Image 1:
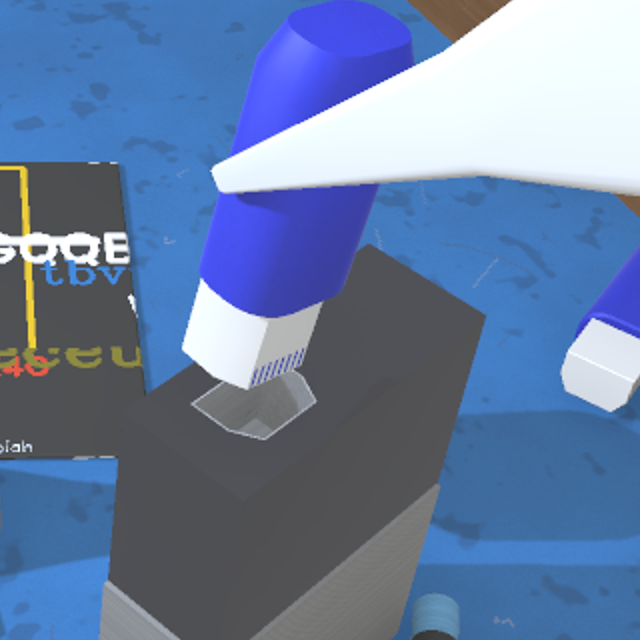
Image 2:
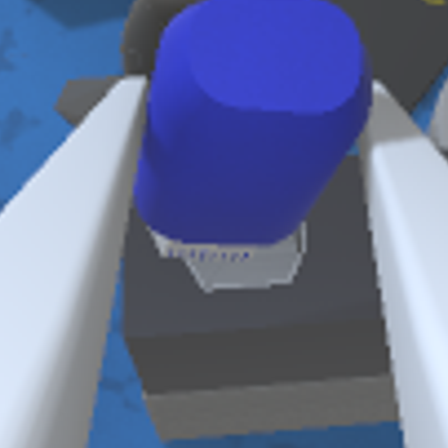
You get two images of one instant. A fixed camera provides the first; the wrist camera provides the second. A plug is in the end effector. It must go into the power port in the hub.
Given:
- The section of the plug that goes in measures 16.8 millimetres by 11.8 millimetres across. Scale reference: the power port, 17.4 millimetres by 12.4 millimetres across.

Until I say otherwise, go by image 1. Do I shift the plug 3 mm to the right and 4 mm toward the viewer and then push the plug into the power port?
Not yet. That move goes the wrong way. Tilt the plug's top 7° to the left and 6° toward the viewer, pivoting on its tip. Twist it 5° anticlockwise, as seen from its top. Shift the plug 3 mm to the right and 4 mm away from the viewer. Then slide it straight in.
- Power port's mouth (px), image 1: [259, 398]
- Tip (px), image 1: [246, 356]
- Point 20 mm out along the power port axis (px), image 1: [275, 304]
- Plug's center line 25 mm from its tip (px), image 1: [289, 221]
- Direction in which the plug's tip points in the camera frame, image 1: [-0.18, 0.75, 0.63]
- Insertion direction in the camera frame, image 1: [-0.05, 0.71, 0.70]
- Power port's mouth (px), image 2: [243, 243]
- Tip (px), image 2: [207, 217]
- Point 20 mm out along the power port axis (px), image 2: [243, 197]
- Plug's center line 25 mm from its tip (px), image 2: [232, 157]
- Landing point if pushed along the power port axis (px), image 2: [209, 244]
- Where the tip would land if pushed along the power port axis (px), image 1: [237, 413]

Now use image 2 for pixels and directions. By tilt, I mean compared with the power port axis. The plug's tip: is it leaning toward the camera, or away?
away

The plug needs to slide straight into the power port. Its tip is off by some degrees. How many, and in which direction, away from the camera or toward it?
2 degrees, away from the camera.

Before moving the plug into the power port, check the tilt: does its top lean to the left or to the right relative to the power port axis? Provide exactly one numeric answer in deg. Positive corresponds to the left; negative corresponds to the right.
-9

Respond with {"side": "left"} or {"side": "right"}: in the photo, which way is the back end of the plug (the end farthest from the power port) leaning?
{"side": "right"}
